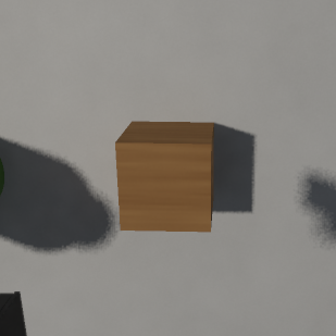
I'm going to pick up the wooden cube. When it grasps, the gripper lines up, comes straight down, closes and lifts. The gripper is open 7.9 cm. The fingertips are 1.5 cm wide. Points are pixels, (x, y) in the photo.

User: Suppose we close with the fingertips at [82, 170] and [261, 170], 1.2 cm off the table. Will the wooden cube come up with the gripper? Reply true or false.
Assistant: true
